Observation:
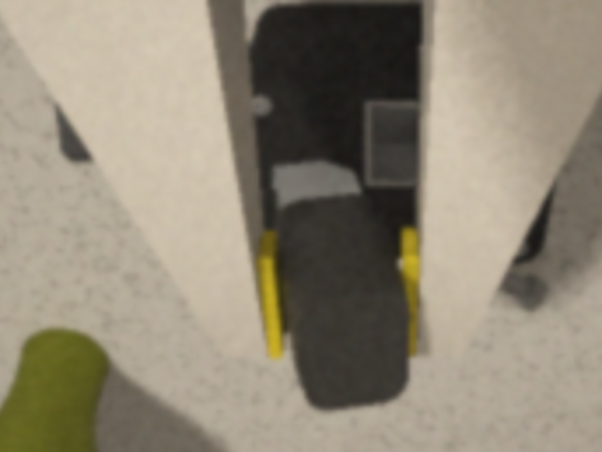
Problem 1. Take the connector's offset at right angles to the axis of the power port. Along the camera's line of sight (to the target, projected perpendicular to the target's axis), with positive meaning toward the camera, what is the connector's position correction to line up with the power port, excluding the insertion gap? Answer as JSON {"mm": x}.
{"mm": -5.0}

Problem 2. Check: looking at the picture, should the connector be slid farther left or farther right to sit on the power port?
Farther right

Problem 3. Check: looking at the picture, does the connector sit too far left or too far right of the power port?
Too far left

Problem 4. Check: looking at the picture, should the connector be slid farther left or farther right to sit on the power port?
Farther right

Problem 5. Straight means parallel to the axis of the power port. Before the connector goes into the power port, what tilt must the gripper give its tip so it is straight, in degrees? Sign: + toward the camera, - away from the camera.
+6.6°

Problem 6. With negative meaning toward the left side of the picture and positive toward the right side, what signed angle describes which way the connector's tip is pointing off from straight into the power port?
-11.1°

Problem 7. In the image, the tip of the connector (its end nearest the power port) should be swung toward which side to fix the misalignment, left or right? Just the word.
right

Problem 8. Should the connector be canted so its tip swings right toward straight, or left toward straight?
Right
